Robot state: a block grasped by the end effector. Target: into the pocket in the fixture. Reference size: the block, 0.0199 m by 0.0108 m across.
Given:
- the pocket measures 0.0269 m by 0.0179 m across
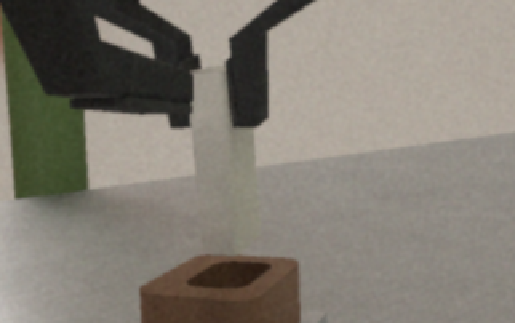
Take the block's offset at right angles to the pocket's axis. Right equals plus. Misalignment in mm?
0.9 mm

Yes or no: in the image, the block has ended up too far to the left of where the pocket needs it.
No

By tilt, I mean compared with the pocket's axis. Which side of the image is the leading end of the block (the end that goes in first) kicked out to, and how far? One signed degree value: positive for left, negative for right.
-2°

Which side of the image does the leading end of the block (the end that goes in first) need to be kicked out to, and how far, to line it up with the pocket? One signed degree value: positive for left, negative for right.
2°

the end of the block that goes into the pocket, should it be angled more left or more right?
left

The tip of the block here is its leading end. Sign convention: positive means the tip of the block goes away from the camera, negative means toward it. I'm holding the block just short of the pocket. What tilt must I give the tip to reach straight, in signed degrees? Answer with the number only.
-6

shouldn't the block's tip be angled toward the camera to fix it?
yes
